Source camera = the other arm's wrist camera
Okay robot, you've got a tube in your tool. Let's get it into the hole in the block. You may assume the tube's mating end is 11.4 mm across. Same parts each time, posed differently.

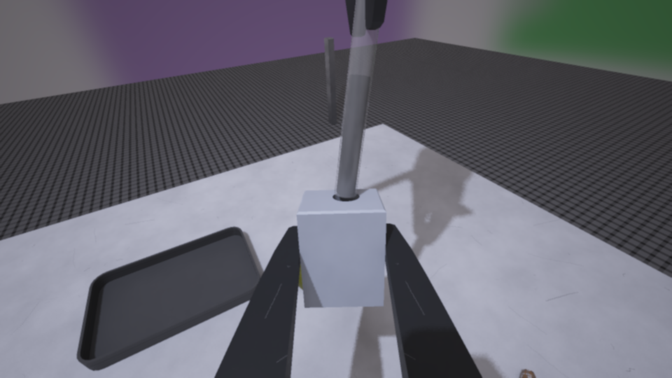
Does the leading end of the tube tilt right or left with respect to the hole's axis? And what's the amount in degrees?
Left, 7.9°
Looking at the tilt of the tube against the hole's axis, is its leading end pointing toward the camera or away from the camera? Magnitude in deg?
Toward, 3.3°
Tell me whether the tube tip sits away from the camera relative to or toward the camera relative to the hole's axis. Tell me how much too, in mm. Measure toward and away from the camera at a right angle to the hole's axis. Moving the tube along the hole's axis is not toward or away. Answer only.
Toward, 0.2 mm
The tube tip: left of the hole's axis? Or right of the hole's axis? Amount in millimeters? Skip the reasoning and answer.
Left, 0.4 mm
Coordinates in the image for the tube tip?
(345, 195)
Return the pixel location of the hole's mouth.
(346, 196)
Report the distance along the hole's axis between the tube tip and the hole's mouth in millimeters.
0.9 mm

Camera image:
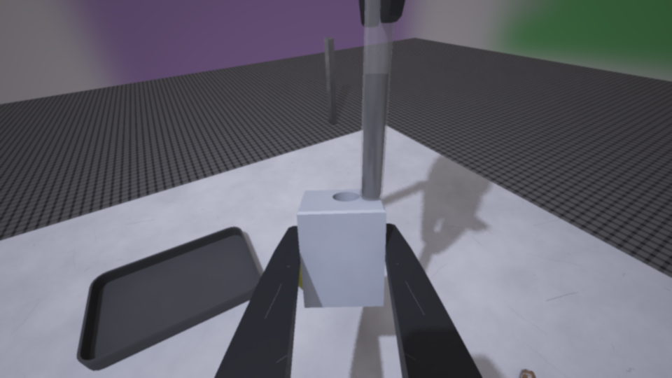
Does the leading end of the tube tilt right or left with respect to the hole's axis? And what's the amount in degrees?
Left, 1.5°
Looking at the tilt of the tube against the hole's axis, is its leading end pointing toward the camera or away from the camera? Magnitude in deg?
Away, 5.6°
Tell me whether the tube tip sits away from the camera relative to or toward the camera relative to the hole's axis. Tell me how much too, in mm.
Toward, 1.3 mm
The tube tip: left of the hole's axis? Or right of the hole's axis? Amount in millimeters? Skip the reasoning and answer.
Right, 12.8 mm
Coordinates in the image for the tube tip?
(371, 196)
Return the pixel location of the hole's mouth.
(346, 196)
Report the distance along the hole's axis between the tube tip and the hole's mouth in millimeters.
0.7 mm

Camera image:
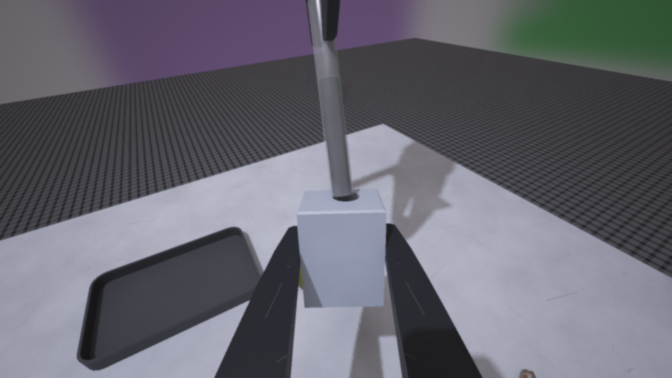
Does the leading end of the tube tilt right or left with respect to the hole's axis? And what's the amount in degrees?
Right, 5.4°
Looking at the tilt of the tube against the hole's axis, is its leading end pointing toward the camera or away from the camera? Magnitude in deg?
Toward, 15.2°
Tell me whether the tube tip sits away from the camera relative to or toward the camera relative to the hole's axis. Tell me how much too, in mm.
Toward, 2.5 mm
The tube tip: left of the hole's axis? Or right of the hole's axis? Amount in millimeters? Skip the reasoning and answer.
Left, 1.9 mm
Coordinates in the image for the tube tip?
(342, 195)
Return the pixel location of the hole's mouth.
(346, 196)
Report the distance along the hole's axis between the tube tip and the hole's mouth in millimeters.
1.6 mm

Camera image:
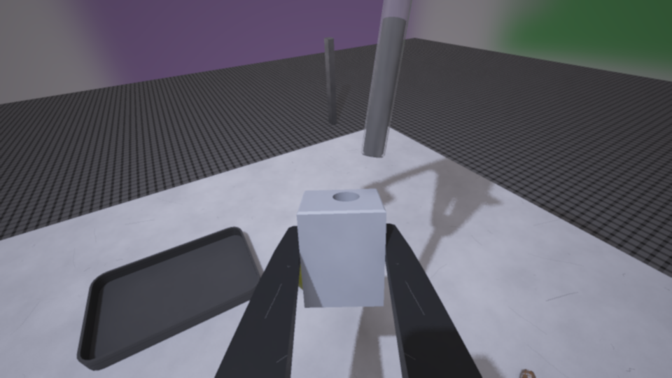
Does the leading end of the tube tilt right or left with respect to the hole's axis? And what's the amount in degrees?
Left, 8.6°
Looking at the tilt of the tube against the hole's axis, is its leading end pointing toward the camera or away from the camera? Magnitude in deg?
Toward, 3.7°
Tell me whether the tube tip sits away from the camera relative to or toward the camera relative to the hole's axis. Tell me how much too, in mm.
Toward, 3.1 mm
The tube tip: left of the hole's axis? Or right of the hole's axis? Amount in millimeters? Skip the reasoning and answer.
Right, 13.2 mm
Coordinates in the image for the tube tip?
(372, 155)
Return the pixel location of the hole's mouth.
(346, 196)
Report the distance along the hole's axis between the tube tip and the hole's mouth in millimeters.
22.0 mm

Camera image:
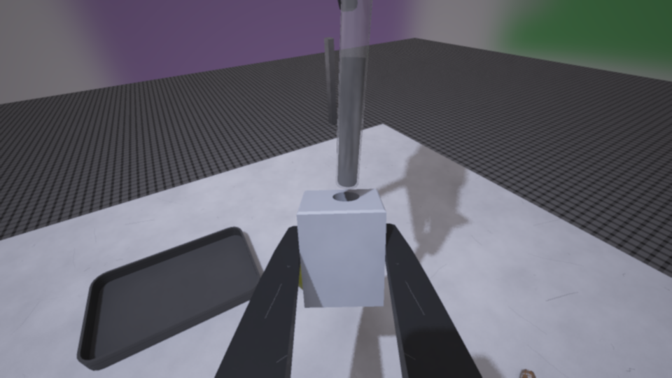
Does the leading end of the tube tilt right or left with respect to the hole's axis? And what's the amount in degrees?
Left, 3.6°
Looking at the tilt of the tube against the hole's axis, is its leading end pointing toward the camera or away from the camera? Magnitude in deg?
Away, 9.3°
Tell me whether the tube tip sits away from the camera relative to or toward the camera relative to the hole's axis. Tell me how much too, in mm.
Toward, 2.5 mm
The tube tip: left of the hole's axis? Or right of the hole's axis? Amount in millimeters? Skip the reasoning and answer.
Right, 0.6 mm
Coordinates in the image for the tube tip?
(347, 184)
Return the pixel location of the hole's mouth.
(346, 196)
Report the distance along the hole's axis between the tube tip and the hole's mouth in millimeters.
7.4 mm
